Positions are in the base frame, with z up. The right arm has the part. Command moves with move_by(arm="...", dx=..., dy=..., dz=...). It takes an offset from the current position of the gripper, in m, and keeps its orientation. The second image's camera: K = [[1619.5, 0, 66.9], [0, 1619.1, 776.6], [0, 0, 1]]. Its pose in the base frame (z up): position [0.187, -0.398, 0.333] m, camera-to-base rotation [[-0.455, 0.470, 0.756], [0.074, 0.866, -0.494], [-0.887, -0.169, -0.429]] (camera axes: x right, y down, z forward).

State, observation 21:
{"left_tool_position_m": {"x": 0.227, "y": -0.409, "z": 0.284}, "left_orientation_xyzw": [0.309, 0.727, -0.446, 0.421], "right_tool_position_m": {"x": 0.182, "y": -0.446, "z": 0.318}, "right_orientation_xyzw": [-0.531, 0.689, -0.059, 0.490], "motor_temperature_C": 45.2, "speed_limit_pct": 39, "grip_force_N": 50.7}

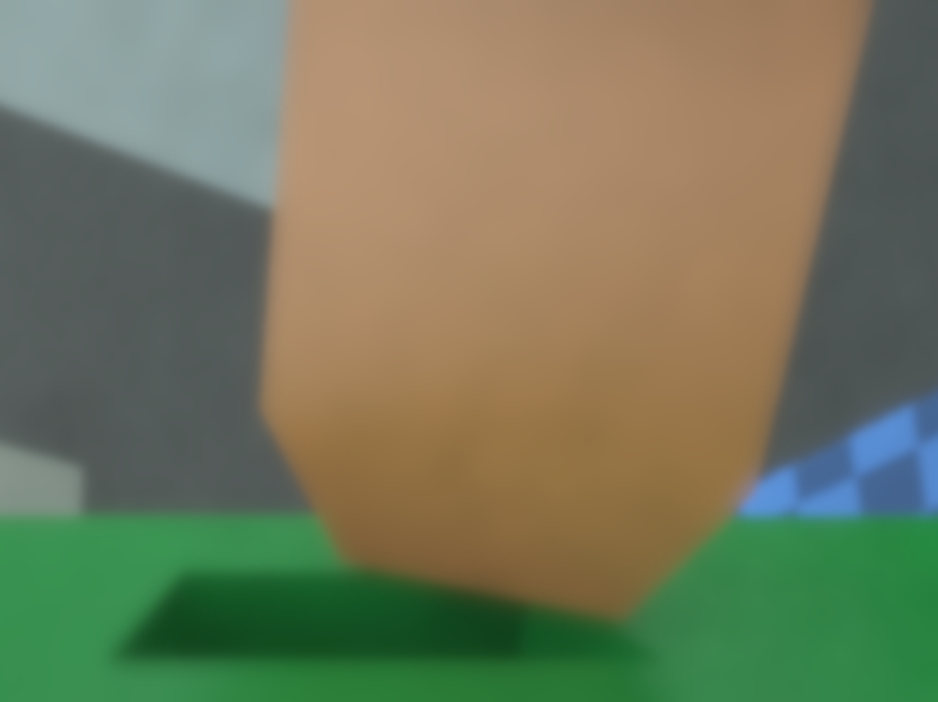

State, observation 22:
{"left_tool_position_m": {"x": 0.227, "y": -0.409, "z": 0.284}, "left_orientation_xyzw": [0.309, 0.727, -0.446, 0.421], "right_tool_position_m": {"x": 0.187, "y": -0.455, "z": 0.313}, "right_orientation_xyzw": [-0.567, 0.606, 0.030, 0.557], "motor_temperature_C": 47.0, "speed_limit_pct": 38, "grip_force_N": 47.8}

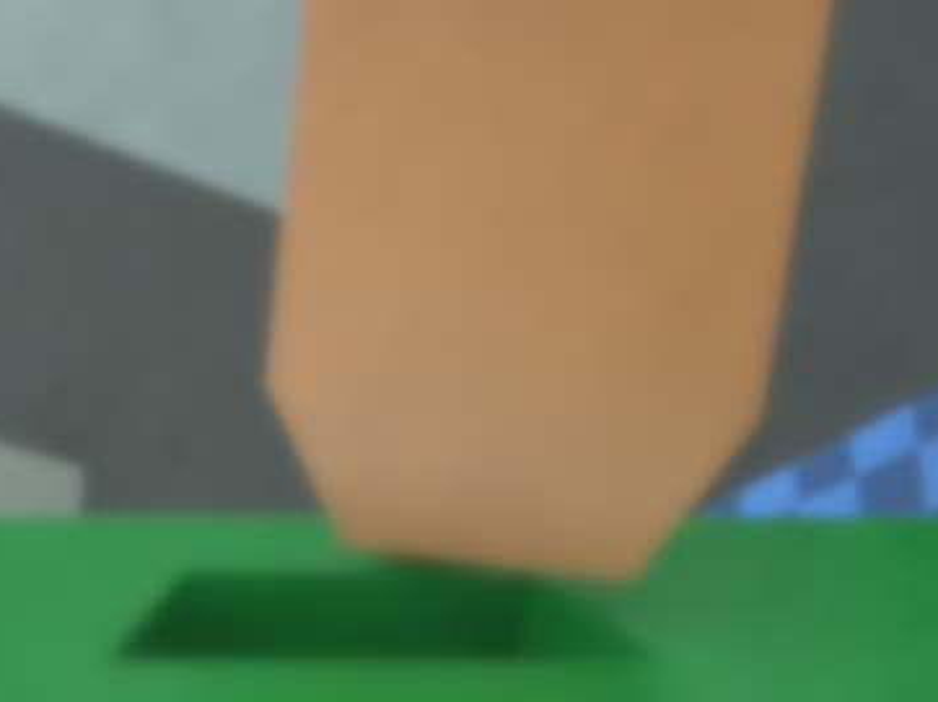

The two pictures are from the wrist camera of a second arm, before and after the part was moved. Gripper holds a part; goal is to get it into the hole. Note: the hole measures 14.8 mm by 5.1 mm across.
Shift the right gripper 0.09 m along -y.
move_by(arm="right", dx=0.000, dy=-0.090, dz=0.000)
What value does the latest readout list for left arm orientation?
[0.309, 0.727, -0.446, 0.421]
